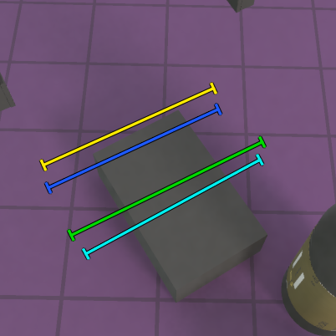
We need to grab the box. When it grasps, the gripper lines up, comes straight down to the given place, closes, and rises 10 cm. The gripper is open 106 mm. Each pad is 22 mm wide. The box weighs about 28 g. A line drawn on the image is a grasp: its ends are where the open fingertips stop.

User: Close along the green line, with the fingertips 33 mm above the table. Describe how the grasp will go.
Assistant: The fingers miss it, and close on air.
